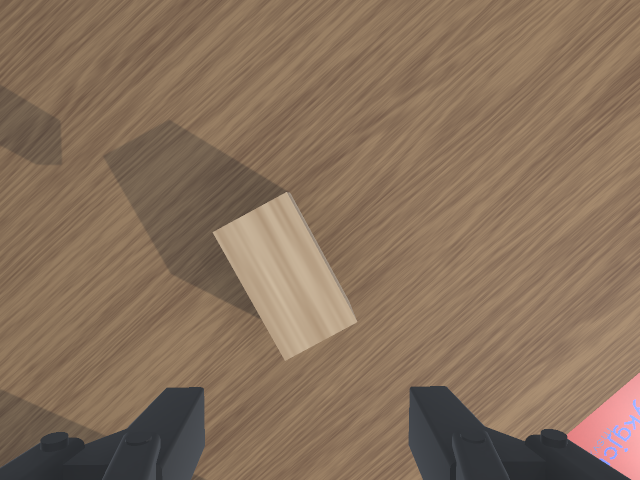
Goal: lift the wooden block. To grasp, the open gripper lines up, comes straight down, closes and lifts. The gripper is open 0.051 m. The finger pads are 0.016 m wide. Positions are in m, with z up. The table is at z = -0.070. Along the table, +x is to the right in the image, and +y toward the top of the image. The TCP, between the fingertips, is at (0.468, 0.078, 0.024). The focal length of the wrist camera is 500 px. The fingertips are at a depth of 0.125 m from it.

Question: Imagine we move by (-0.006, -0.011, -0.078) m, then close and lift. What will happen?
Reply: A finger catches its edge, and pushes it aside.

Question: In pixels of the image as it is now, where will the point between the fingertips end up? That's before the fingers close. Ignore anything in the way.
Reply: (293, 358)
